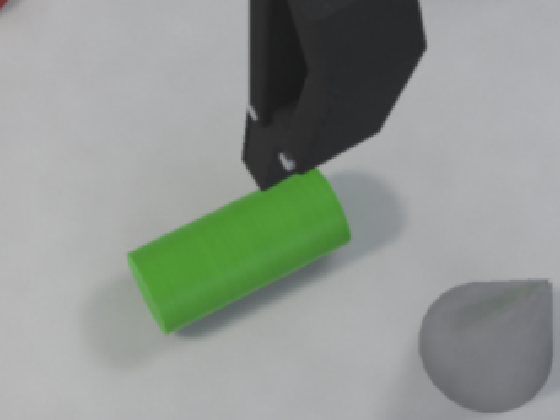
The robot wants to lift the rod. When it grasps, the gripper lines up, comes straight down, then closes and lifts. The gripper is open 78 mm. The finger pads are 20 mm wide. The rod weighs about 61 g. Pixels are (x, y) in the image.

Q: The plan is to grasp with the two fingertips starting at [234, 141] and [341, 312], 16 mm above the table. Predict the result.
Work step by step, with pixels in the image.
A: Way in: clear.
The fingers overlap it by 17 mm from their tips.
Width at the pads: 34 mm
Once gripped, the pads press on it about 5° from head-on.
Weight: about 61 g
Center of mass: [238, 248], 21 mm horizontally from the middle of where it's gripped
The pads can hold that.
Answer: It's held firmly, and lifts cleanly.
